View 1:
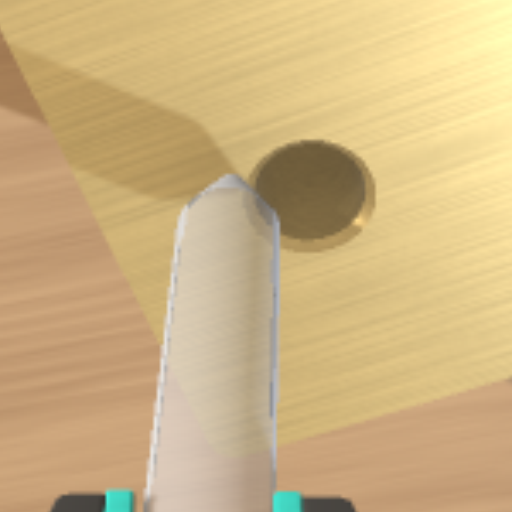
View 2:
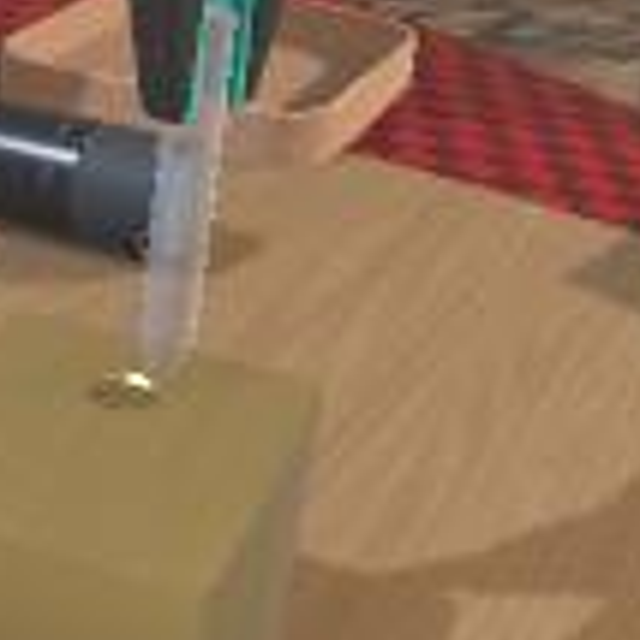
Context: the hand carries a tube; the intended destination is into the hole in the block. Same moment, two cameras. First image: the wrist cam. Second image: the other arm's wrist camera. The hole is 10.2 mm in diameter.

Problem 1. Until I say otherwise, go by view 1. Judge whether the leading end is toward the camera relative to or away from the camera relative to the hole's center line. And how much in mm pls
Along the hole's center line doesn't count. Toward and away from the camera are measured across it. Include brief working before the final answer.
View 1: leading end at (231, 184), hole at (310, 197)
View 2: leading end at (159, 380), hole at (123, 391)
Let g be the gap along the axis, d the offset away from view 1's camera, and s the offset to the right in view 1
s ≈ -7.0 mm
In view 1 it looks -1.8 mm out along the axis: 0.52 g + 0.85 d + 0.04 s = -1.8
In view 2 it looks 2.4 mm out along the axis: 0.88 g + 0.28 d - 0.4 s = 2.4
Solving: g = 0.1 mm, d = -1.9 mm
Answer: 1.9 mm toward
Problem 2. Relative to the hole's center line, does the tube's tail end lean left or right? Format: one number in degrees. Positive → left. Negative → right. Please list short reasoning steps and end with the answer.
Leading end at (231, 184)
30 mm back along its center line: (217, 389)
If it were straight, that would be at (233, 389)
The difference has a component of 16.0 px left
At about 13.42 px/mm, that's 16.0 / 13.42 = 1.2 mm
Its tail end leans asin(1.2 / 30) = 2° that way, so its leading end points right
Answer: 2
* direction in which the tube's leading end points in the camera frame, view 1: [0.05, -0.54, 0.84]
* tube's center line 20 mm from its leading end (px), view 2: (175, 264)
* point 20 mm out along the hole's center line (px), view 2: (134, 276)
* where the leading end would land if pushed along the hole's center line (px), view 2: (159, 381)
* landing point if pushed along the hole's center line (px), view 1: (231, 183)
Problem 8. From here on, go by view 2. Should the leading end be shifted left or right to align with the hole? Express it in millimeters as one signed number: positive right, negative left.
-5.5
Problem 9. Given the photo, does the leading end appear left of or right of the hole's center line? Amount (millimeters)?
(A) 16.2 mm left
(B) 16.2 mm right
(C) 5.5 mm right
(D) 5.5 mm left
C
